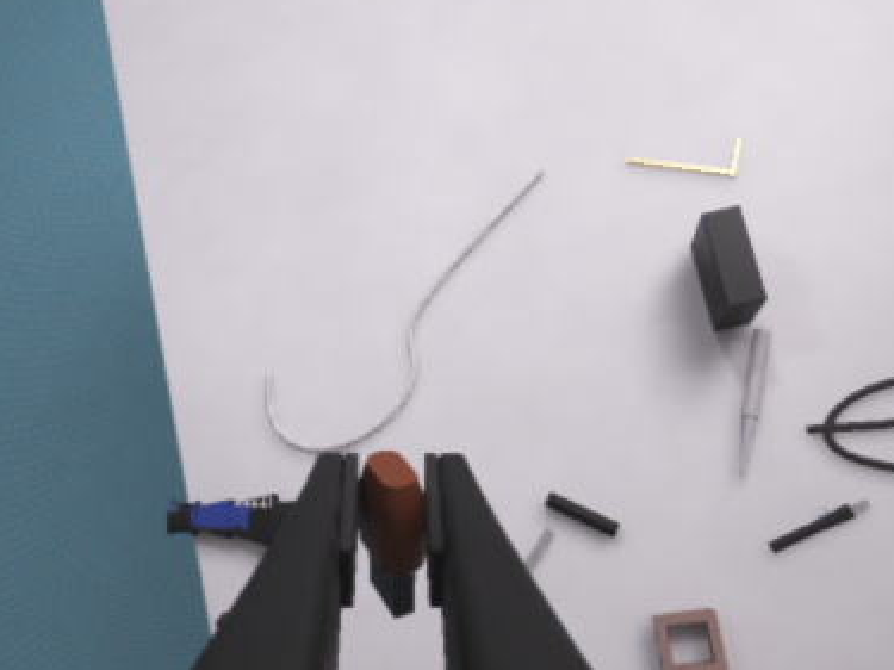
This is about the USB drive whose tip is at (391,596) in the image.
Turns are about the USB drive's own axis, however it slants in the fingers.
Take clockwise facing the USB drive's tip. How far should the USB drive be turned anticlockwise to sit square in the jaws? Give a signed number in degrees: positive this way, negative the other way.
26
